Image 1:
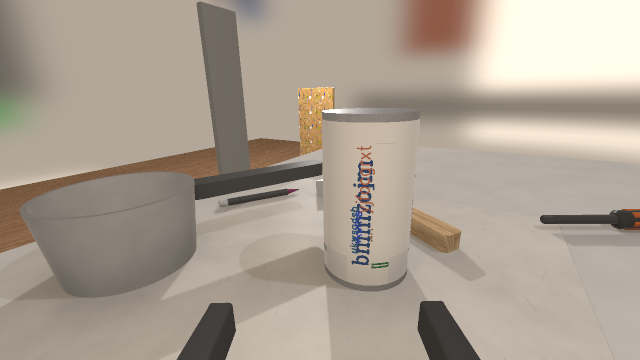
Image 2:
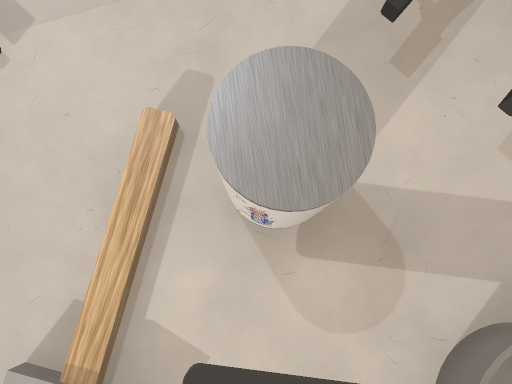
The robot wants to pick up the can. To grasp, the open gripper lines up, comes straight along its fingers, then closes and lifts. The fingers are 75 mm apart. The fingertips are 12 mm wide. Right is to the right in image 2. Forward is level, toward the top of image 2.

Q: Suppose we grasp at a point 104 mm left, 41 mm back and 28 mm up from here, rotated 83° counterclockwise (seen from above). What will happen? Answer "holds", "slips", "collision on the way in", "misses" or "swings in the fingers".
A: slips
